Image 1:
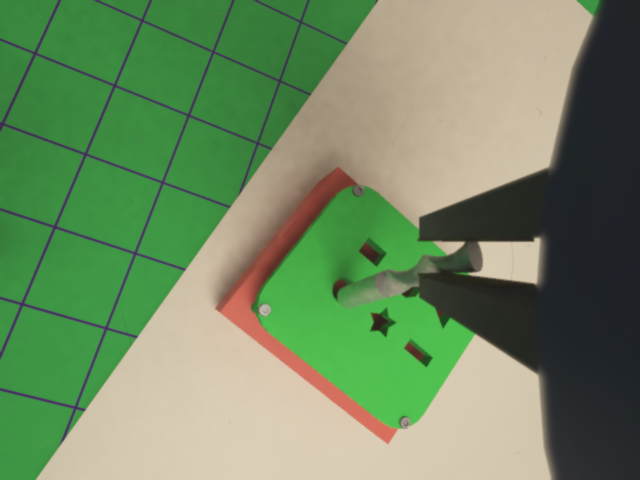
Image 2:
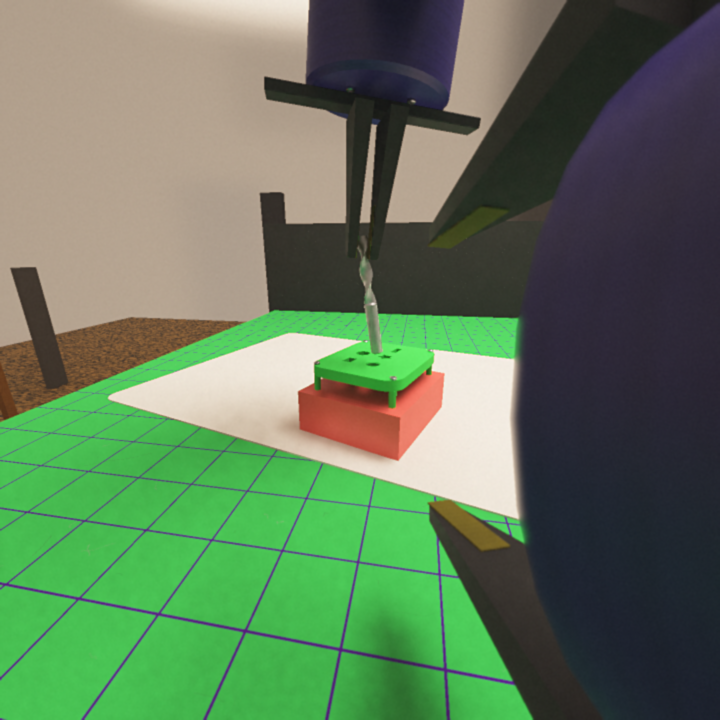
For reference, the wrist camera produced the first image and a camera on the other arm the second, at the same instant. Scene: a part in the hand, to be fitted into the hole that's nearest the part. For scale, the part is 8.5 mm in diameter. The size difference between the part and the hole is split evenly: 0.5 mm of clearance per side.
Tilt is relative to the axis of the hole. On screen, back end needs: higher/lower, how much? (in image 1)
Lower, 9°

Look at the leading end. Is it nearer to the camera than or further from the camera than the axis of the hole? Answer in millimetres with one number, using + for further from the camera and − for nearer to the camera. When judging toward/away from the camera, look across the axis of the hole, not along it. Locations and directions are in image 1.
-2

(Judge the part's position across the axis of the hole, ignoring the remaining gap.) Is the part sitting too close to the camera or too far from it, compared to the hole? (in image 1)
Too close

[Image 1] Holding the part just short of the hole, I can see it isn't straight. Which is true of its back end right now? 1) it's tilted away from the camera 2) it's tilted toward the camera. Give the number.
1
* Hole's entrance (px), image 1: (344, 290)
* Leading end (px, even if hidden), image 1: (347, 297)
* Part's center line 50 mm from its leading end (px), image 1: (411, 275)
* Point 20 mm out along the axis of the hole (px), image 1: (362, 291)
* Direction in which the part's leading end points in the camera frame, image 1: [-0.31, 0.24, 0.92]
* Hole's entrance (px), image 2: (373, 364)
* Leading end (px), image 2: (377, 352)
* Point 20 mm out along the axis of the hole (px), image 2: (373, 337)
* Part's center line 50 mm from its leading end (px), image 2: (367, 282)
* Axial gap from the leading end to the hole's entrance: 9 mm
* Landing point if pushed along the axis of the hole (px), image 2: (376, 364)
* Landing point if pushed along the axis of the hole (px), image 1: (339, 297)
